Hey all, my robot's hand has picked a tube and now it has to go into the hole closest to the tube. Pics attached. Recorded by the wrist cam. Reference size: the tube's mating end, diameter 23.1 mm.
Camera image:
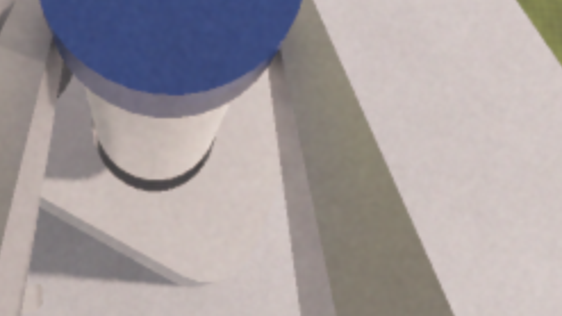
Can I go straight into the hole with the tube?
Yes. It's lined up and straight, so push it straight in.
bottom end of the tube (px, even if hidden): [155, 114]
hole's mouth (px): [154, 124]
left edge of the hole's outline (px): [92, 124]
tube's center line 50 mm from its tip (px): [159, 61]
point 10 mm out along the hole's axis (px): [154, 116]
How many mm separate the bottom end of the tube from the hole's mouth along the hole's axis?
Can't tell exactly from nearly end-on: about 9 to 32 mm. A side view would settle it.
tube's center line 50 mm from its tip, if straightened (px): [158, 58]
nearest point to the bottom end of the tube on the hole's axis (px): [154, 113]
